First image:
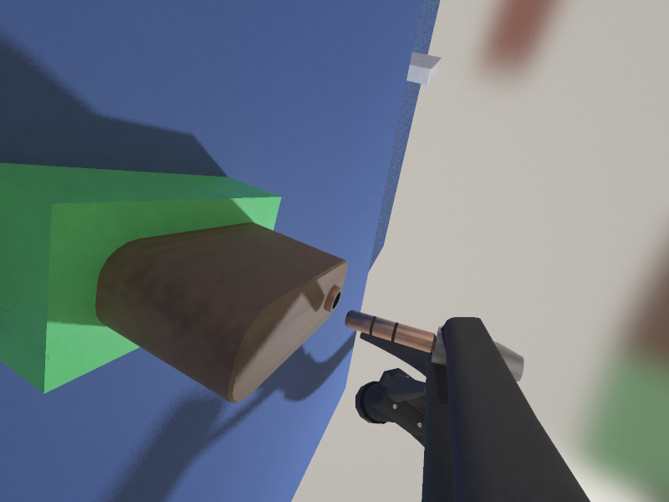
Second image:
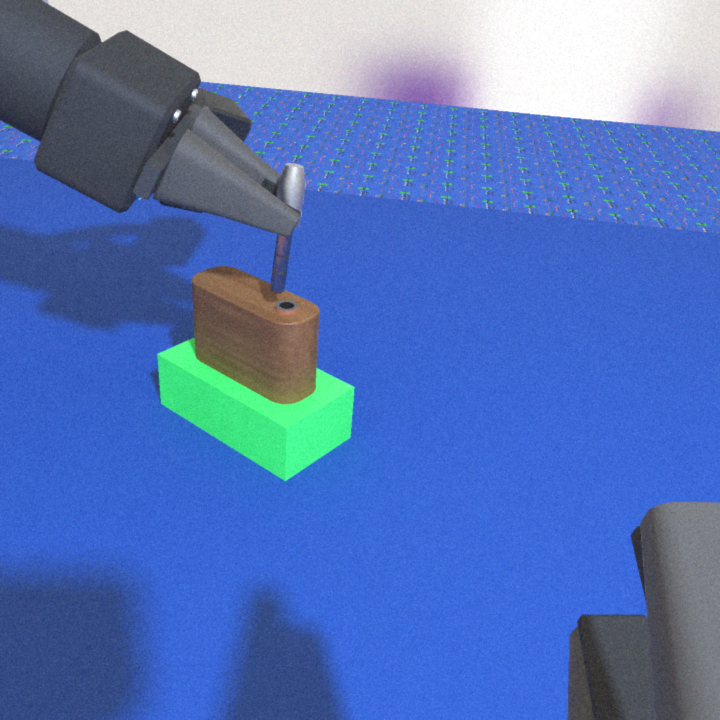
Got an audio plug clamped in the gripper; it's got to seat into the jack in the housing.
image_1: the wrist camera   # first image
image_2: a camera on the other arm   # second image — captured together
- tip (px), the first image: (347, 317)
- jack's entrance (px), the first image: (336, 300)
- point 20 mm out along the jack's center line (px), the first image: (388, 323)
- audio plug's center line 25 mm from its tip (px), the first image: (419, 339)
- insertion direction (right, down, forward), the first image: [-0.89, -0.36, 0.28]
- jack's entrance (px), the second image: (286, 305)
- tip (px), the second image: (276, 291)
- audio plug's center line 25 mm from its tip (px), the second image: (284, 235)
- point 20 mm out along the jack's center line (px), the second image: (287, 263)
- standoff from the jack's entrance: 6.4 mm
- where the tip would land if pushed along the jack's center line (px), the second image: (276, 304)
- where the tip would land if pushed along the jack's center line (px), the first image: (330, 310)

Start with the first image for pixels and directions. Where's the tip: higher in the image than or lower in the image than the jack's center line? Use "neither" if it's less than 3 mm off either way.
lower

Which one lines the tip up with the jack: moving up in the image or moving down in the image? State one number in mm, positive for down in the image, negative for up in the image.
-4.0

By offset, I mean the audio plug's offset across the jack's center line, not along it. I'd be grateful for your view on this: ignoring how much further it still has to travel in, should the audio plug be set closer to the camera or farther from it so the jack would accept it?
farther

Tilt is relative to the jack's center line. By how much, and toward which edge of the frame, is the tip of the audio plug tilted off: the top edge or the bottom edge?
8° toward the bottom edge

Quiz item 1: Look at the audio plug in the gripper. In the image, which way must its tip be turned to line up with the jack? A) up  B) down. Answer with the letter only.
A

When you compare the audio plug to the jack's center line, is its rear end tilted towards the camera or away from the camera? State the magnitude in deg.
3° towards

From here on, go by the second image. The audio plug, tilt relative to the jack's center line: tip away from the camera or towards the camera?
towards

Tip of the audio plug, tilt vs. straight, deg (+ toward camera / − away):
6°

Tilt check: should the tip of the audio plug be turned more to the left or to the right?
right
